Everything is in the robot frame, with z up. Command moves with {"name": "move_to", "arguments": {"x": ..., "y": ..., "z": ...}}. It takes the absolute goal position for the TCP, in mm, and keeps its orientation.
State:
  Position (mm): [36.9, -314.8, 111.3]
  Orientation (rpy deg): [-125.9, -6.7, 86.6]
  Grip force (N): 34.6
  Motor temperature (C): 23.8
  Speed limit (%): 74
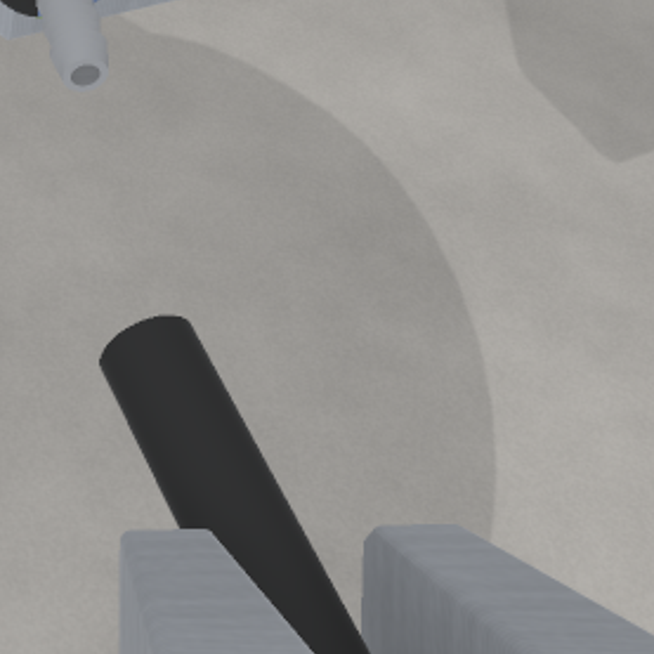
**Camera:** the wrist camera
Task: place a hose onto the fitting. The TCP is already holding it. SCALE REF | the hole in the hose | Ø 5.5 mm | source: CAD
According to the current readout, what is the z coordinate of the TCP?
111.3 mm
